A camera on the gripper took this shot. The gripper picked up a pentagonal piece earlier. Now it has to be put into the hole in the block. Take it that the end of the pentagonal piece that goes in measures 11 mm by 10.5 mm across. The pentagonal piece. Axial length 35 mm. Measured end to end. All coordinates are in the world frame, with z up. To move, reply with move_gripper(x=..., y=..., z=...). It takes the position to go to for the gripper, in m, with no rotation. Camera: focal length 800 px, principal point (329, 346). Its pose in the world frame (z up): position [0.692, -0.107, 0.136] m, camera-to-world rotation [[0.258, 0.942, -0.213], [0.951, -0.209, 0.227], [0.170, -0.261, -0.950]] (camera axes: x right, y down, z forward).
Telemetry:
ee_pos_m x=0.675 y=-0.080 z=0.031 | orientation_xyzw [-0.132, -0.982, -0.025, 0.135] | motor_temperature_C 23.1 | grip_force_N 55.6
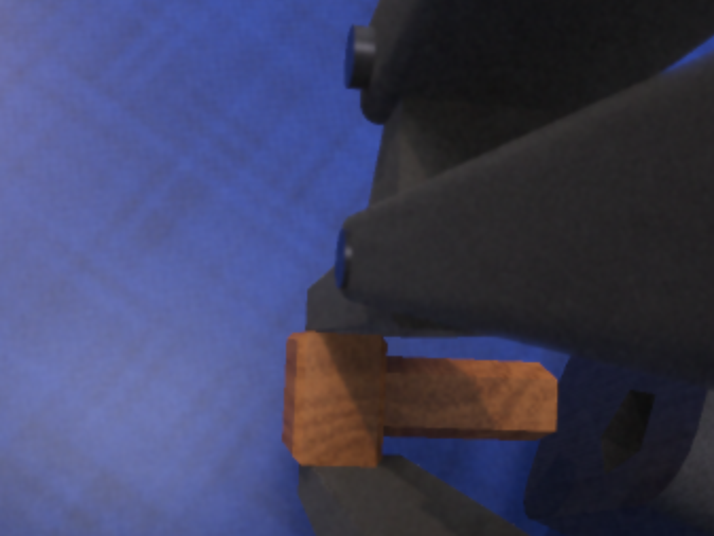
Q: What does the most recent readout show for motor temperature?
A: 23.1 C
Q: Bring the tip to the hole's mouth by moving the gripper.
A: move_gripper(x=0.681, y=-0.073, z=0.037)
